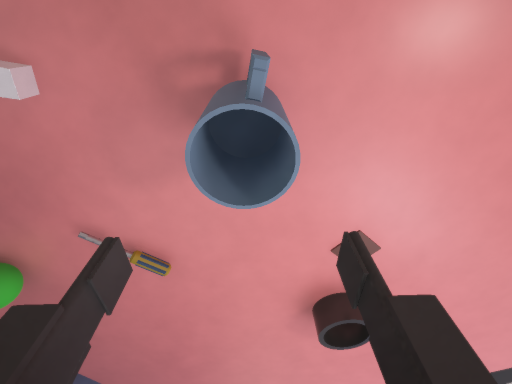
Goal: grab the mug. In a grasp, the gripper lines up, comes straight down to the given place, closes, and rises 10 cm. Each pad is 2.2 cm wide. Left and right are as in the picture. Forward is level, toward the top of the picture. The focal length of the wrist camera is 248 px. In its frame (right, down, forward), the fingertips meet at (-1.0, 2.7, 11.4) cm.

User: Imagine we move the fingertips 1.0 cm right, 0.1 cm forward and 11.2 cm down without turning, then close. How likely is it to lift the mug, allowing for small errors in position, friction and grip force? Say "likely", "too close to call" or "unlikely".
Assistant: too close to call

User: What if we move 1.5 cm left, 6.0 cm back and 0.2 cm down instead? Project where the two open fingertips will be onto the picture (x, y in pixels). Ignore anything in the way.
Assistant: (130, 323) and (294, 319)
